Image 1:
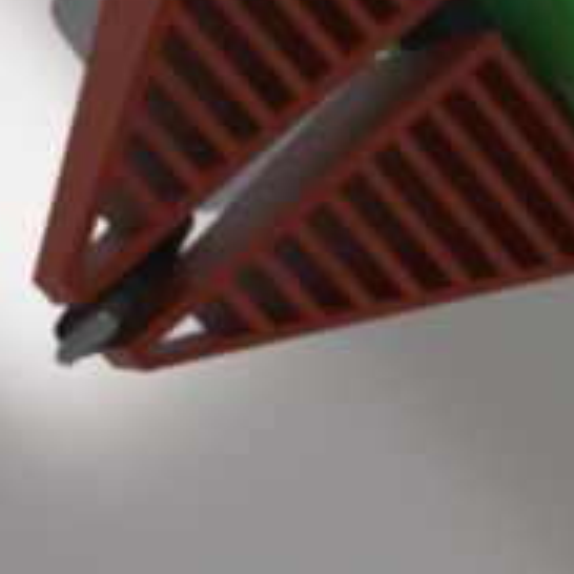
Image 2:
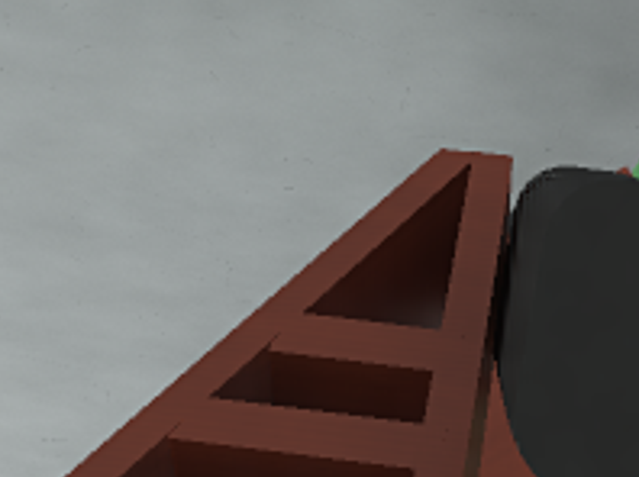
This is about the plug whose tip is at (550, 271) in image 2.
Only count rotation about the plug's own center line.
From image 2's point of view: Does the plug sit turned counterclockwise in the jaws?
No
